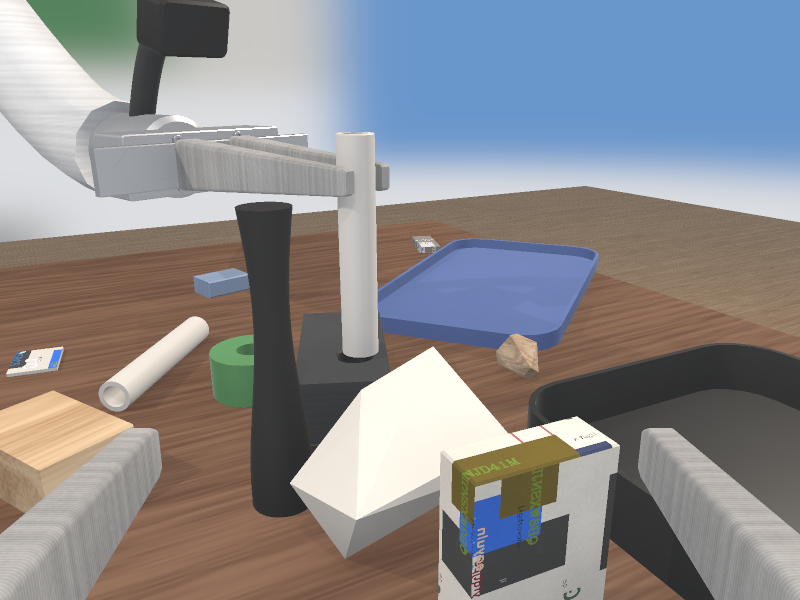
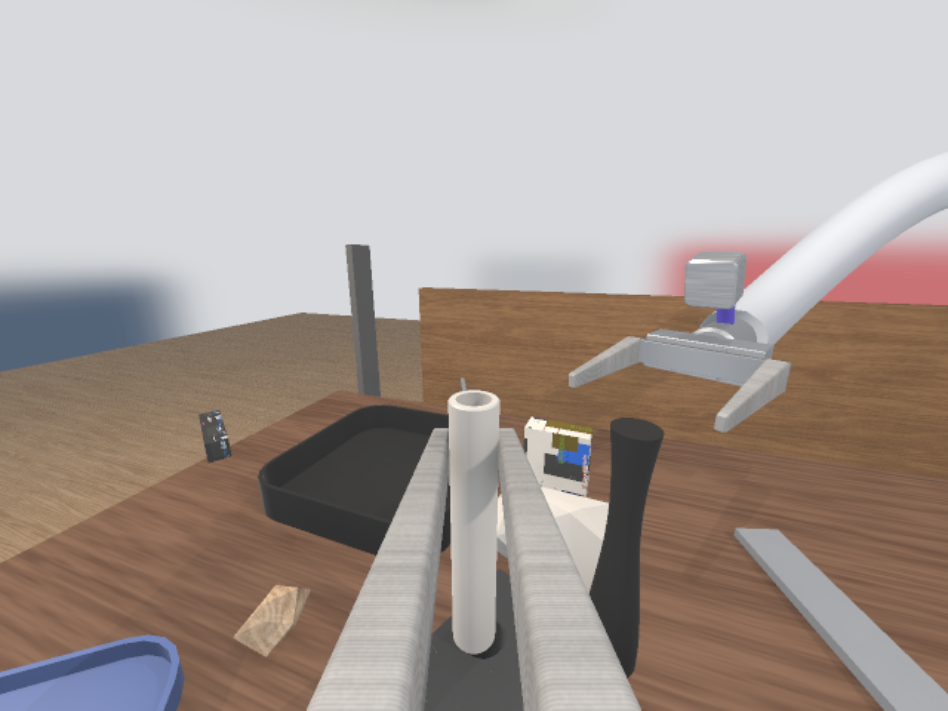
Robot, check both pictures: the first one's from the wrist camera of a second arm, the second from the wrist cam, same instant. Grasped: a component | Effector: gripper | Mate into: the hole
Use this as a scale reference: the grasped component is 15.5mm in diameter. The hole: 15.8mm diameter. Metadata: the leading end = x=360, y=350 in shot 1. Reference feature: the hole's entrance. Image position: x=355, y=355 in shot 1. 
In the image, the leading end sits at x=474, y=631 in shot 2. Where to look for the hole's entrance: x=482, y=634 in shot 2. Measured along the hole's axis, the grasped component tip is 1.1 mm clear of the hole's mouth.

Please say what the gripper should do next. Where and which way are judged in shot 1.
Move the component 2.5 mm left and 2.1 mm closer to the camera. Then guide it straight in.
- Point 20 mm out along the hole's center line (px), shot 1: x=353, y=311
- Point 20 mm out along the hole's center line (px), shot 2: x=483, y=591
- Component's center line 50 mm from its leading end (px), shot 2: x=474, y=516
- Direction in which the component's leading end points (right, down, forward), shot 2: [0.00, 0.96, 0.27]
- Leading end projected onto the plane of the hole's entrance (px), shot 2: x=474, y=634
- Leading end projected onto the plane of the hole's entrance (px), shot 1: x=360, y=353
